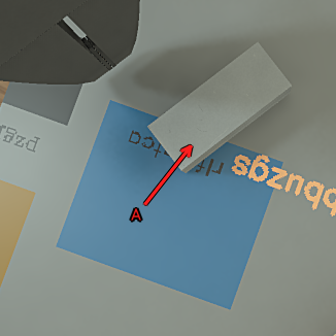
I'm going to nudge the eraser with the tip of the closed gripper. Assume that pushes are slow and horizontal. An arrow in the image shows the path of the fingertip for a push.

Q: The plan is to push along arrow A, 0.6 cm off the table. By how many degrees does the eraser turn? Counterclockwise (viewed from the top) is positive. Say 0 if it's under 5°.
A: 0

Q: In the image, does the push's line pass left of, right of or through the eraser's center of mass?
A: Through it

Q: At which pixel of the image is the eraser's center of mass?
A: [220, 109]

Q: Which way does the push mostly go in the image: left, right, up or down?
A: up
